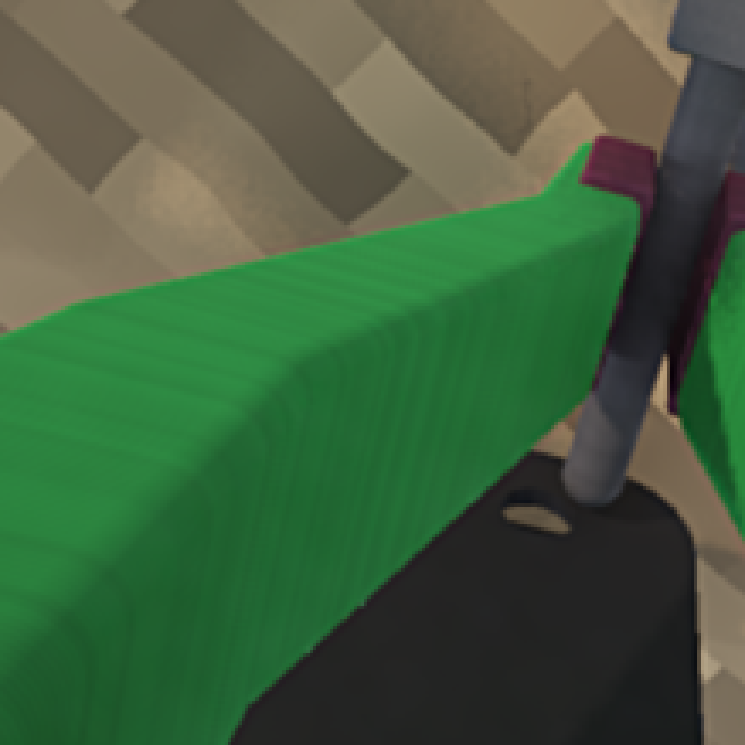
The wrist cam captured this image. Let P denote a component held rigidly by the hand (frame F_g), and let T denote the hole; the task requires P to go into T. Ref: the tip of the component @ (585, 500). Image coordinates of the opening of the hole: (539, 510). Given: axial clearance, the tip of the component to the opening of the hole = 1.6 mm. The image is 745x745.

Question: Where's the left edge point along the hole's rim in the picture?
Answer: (502, 500)

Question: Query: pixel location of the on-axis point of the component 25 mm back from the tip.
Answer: (641, 327)

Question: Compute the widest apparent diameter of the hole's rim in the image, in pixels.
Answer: 76

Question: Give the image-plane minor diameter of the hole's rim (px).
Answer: 43

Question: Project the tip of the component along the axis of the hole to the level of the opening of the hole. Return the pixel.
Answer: (582, 510)

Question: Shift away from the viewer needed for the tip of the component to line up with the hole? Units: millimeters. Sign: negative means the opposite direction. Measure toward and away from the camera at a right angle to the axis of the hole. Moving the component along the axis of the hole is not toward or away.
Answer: -2.7

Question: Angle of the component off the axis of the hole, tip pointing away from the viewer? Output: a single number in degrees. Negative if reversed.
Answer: -1
